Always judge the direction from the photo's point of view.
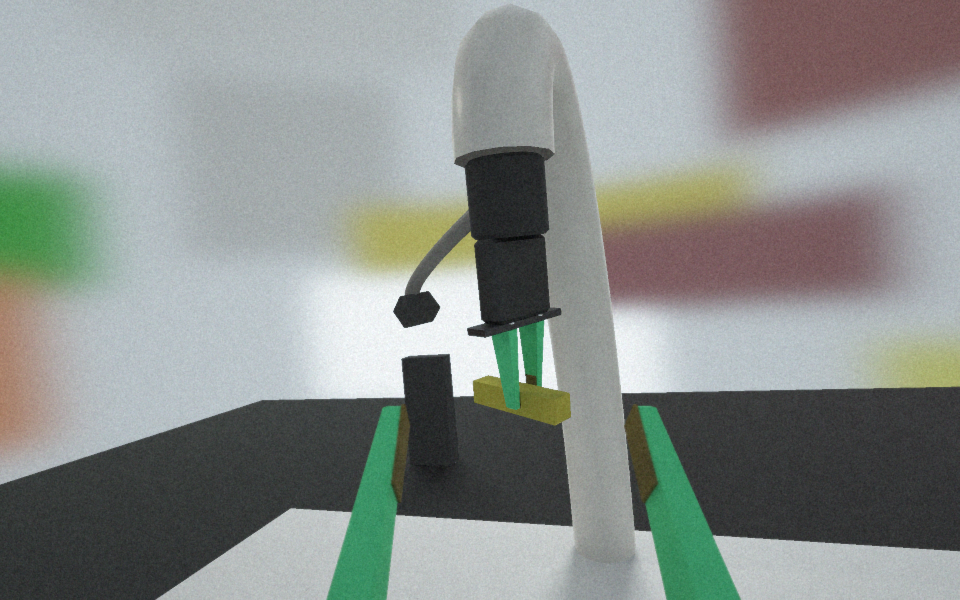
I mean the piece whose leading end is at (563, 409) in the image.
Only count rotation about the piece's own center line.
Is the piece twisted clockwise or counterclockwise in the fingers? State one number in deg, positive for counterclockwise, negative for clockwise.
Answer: -1
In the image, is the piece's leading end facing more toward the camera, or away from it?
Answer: toward
